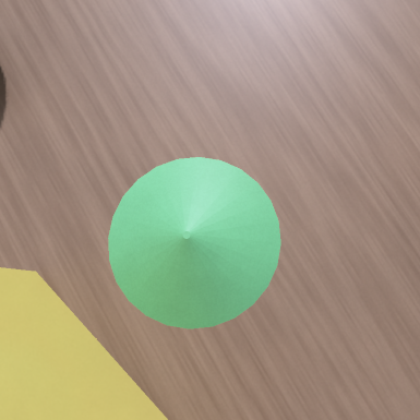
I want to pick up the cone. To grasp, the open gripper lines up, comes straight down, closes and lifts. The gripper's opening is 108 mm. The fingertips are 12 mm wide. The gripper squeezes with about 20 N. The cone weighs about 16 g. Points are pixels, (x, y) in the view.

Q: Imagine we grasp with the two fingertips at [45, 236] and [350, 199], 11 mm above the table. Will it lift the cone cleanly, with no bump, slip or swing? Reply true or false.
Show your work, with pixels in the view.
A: Way in: clear.
The fingers overlap it by 6 mm from their tips.
They meet a corner or a slope.
That's too steep for friction to hold.
Answer: false
